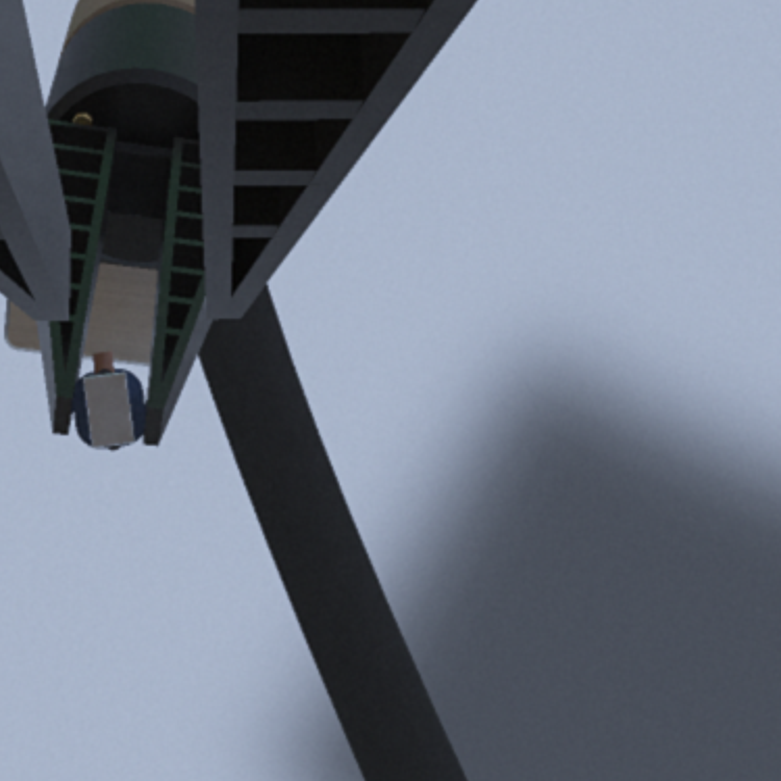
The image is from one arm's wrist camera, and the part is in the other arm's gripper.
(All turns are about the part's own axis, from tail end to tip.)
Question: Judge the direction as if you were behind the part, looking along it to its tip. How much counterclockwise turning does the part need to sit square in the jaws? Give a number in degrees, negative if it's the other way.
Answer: +15
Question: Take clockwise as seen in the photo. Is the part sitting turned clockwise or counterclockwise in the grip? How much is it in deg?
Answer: counterclockwise, 15 deg
